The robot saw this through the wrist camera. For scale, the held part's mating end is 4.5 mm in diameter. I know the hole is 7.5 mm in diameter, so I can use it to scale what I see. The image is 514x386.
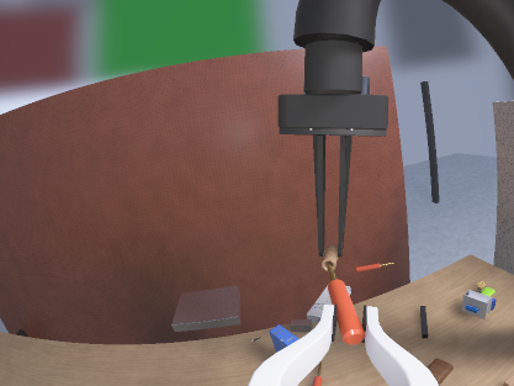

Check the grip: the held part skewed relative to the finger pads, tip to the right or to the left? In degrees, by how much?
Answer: Left, 15°
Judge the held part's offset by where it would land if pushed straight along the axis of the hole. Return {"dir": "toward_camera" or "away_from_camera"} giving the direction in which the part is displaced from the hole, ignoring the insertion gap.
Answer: {"dir": "toward_camera"}
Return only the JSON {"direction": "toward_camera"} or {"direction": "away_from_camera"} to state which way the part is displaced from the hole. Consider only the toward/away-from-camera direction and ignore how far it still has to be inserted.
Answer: {"direction": "toward_camera"}
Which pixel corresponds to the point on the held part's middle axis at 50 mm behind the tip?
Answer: [340, 297]
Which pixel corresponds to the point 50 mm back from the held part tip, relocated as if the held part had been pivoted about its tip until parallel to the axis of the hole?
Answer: [320, 295]
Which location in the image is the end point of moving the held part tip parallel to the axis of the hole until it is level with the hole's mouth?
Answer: [330, 254]
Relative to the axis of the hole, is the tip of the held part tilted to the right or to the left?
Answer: Left
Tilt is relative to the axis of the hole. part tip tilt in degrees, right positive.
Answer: -15
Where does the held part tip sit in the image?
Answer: [328, 264]
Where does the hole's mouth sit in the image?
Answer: [328, 265]
